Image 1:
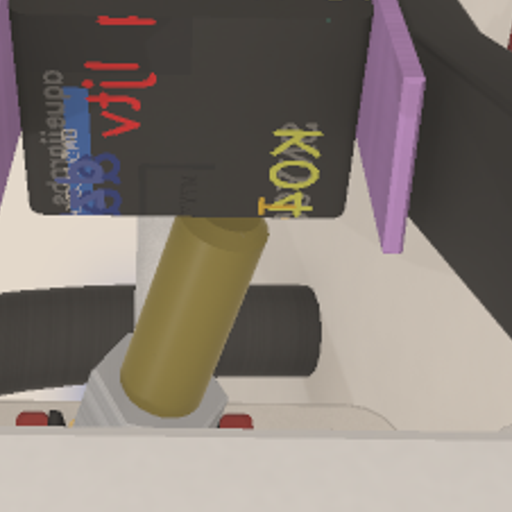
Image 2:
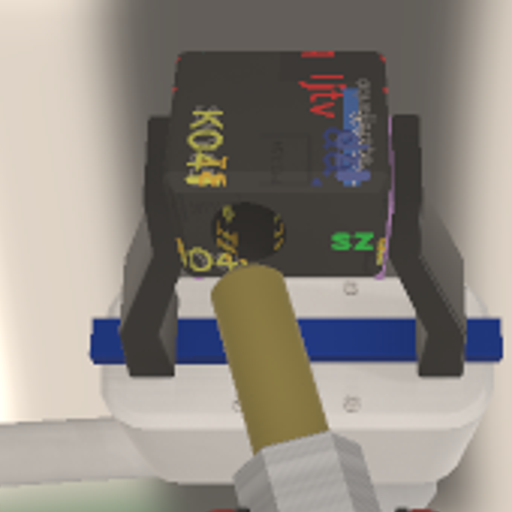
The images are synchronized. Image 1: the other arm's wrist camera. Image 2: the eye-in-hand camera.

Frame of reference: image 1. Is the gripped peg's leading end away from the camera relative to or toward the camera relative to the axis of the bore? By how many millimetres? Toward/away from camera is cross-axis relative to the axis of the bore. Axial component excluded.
0 mm
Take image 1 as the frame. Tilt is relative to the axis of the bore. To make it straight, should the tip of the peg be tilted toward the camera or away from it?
The tip should be tilted 12° toward the camera.
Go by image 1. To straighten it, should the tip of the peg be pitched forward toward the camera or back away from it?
The tip should be pitched forward toward the camera.
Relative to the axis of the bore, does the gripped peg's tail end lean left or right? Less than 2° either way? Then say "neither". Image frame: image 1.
left
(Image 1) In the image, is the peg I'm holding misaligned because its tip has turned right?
Yes
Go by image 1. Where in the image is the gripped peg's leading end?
(228, 209)
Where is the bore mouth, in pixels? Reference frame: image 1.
(230, 152)
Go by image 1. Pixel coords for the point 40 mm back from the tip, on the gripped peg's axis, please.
(154, 402)
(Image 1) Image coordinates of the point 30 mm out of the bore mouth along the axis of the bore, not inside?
(223, 289)
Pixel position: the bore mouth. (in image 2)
(248, 232)
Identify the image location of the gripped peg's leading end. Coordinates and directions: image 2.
(245, 280)
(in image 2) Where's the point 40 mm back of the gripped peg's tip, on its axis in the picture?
(302, 481)
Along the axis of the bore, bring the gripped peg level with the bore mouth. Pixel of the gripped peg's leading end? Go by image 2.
(247, 232)
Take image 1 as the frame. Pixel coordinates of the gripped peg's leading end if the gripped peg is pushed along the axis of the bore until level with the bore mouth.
(231, 151)
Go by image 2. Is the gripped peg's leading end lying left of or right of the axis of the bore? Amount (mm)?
0 mm
